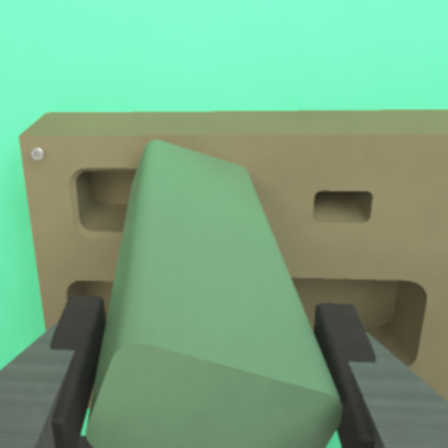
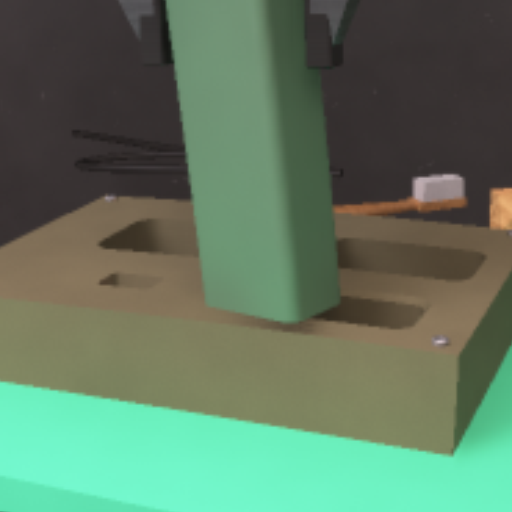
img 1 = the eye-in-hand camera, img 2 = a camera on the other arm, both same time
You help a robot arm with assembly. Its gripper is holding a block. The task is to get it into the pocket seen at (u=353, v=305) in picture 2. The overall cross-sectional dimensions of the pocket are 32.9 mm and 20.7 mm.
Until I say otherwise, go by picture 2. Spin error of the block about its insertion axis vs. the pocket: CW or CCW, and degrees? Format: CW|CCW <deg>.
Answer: CW 20.1
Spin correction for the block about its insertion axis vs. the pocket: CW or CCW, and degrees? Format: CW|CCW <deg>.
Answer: CCW 20.1
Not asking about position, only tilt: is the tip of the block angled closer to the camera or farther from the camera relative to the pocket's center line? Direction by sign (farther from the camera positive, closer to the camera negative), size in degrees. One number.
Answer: -1.2
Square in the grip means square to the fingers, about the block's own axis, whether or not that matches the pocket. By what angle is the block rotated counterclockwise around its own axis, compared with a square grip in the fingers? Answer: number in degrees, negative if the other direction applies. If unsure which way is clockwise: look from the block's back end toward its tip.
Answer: -20.1
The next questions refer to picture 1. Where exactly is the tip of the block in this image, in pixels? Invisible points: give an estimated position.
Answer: [189, 182]
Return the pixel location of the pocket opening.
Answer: [129, 204]
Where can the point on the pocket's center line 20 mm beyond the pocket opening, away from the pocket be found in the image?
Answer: [117, 239]
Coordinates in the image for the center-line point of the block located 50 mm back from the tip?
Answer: [200, 292]
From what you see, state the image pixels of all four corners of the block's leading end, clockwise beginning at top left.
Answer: [147, 136], [252, 169], [228, 226], [127, 195]
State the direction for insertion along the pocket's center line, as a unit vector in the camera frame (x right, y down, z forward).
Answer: [0.09, -0.32, 0.94]
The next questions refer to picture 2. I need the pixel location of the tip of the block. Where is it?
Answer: [272, 302]
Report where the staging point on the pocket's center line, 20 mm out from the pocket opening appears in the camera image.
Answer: [353, 228]
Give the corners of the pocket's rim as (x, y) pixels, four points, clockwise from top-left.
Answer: [276, 311], [306, 285], [428, 300], [406, 328]
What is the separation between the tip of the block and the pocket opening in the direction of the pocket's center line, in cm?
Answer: 0.1 cm
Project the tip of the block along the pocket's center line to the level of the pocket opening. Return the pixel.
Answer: [272, 307]
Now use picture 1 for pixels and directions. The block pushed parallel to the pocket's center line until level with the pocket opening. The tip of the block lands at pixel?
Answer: [189, 180]
